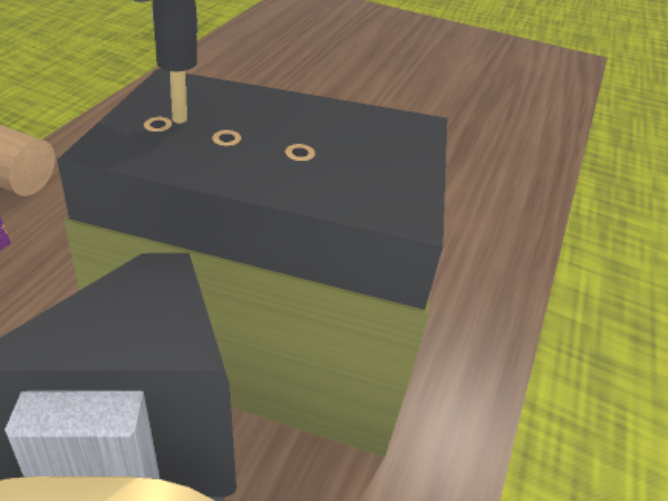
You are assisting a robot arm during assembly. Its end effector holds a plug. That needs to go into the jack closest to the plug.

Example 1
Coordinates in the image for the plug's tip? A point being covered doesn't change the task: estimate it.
(179,120)
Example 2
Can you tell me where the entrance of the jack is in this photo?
(158,124)
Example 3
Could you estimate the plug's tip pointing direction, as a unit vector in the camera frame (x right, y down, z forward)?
[-0.04, 0.82, 0.56]
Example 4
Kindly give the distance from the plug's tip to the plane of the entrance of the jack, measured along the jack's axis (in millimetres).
1.9
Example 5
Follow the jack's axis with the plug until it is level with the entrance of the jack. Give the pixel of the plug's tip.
(180,126)
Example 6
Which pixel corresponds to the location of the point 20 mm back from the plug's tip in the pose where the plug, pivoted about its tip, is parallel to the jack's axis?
(176,53)
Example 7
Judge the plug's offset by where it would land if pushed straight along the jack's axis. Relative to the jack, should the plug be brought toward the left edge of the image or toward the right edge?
It should be brought toward the left edge.
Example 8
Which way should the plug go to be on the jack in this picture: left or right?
left
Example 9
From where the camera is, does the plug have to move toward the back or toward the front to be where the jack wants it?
back
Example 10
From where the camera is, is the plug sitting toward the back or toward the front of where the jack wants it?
front
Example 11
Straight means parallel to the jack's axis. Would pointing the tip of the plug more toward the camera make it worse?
No
